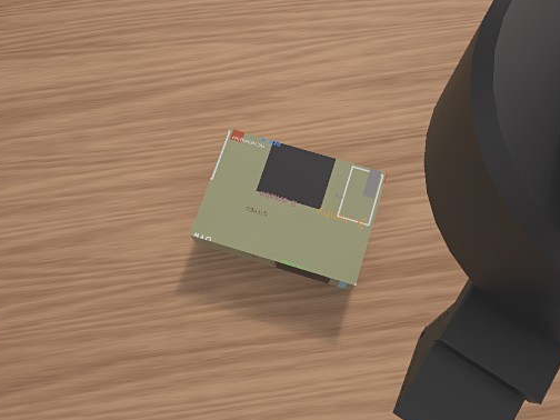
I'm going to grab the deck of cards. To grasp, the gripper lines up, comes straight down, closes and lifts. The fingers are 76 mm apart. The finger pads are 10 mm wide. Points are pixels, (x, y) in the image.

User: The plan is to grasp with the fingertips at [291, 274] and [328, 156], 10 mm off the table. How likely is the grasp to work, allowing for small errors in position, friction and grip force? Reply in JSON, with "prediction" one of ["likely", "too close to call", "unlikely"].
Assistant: {"prediction": "likely"}
